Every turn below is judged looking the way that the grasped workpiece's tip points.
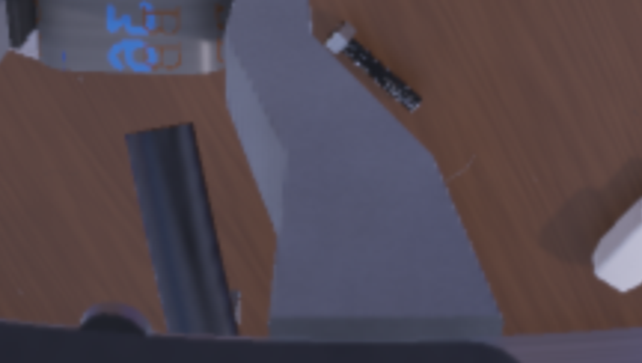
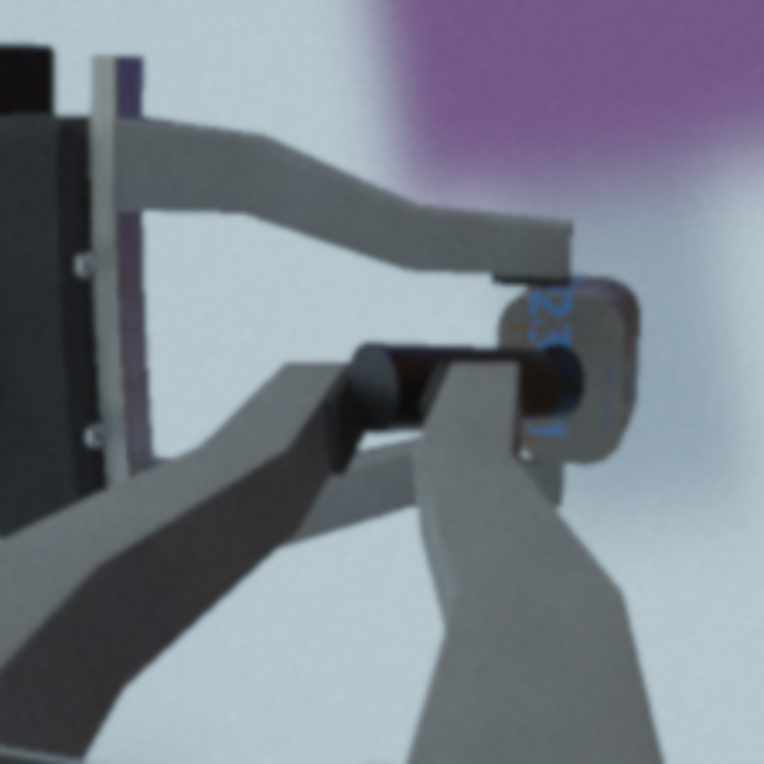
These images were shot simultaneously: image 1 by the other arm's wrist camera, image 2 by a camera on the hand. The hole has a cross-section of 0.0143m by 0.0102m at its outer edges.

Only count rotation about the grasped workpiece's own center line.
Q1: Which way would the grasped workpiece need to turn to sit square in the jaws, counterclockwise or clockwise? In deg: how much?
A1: 10° clockwise
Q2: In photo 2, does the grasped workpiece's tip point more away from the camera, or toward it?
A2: away
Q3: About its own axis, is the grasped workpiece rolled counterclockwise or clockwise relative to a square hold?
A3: counterclockwise
